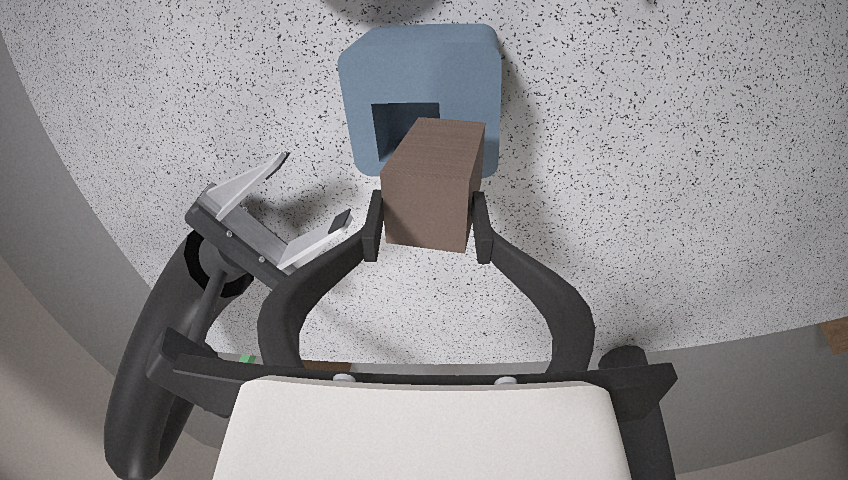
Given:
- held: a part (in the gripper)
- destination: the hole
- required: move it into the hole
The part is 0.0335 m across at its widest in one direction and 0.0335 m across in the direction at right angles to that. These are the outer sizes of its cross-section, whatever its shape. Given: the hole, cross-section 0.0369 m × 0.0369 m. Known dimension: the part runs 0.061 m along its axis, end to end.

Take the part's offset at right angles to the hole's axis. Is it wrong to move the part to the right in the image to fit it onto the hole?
Yes
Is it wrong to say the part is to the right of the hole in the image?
No
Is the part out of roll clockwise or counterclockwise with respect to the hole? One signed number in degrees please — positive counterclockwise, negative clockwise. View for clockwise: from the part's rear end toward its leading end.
-2
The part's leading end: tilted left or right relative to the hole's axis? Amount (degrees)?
right, 6°
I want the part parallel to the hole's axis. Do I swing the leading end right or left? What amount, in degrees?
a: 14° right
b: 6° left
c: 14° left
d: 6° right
b
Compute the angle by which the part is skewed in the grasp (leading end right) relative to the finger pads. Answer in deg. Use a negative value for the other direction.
12
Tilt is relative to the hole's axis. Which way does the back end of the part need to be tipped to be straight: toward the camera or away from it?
The back end needs to be tipped away from the camera.
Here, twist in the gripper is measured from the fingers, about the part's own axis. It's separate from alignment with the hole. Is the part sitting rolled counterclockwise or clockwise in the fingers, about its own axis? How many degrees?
counterclockwise, 1°
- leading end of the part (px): [451, 149]
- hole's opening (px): [407, 133]
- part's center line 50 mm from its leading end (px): [430, 200]
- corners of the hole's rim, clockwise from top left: [370, 103], [439, 102], [442, 162], [379, 161]
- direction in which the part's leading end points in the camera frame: [0.23, -0.60, 0.77]
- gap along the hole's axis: 15.5 mm
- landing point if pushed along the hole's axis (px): [453, 136]
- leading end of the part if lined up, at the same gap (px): [402, 146]
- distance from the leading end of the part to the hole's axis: 25.3 mm
